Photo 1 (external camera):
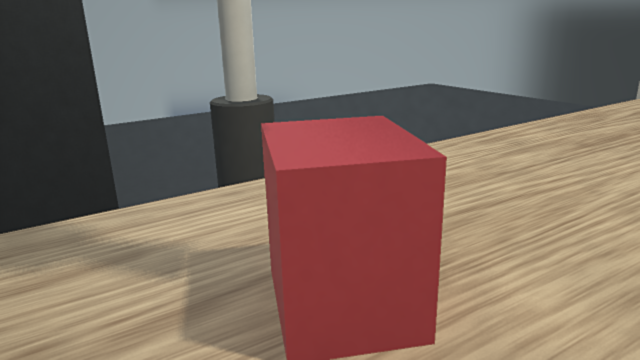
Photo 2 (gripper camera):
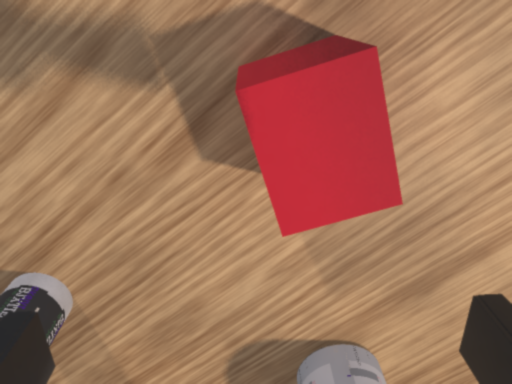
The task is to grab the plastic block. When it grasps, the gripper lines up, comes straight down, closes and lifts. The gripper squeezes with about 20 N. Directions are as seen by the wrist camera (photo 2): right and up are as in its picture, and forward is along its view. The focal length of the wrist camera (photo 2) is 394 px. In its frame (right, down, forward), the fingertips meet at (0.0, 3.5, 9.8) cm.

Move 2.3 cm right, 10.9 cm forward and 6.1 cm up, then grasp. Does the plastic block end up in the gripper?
Yes

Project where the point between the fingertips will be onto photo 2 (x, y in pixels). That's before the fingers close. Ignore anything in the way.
(299, 141)

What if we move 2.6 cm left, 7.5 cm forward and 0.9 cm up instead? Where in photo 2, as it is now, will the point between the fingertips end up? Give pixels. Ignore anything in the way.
(197, 251)

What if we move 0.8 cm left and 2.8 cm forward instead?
(233, 300)
